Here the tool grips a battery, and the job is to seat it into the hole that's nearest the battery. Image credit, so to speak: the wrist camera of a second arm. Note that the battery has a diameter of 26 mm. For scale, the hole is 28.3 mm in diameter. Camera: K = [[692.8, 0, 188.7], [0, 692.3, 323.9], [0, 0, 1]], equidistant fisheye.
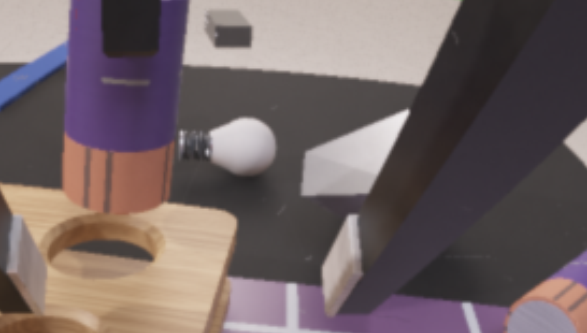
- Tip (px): [116, 190]
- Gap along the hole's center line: 14.2 mm
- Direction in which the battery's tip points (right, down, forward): [-0.10, 0.80, 0.59]
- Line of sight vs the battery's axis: 64 degrees
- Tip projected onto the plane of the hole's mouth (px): [117, 239]
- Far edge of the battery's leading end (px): [115, 169]
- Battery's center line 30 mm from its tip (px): [124, 73]
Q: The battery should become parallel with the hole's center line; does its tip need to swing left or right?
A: Right
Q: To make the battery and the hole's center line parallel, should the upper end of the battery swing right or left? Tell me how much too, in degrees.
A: Left, 4 degrees
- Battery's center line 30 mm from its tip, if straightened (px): [114, 74]
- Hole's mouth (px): [102, 243]
